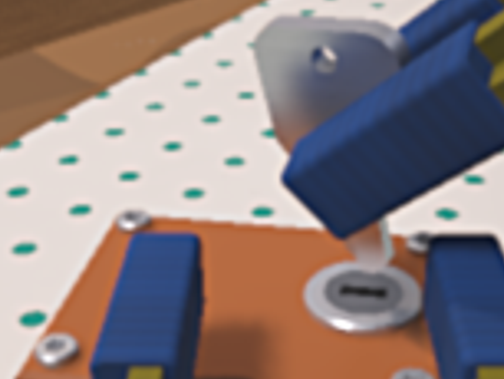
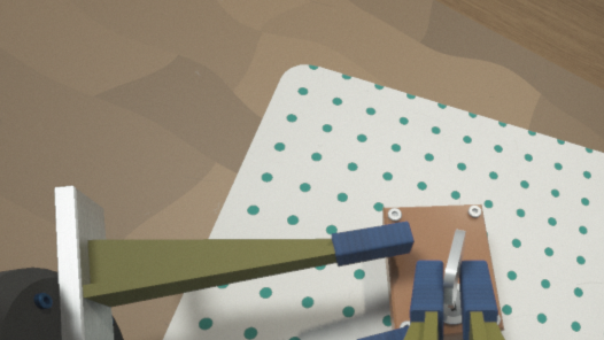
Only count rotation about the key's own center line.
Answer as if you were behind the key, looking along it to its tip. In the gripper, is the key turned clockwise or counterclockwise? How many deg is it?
12° clockwise
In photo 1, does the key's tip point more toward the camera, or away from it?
Away
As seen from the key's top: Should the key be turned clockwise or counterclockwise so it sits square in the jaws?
Counterclockwise
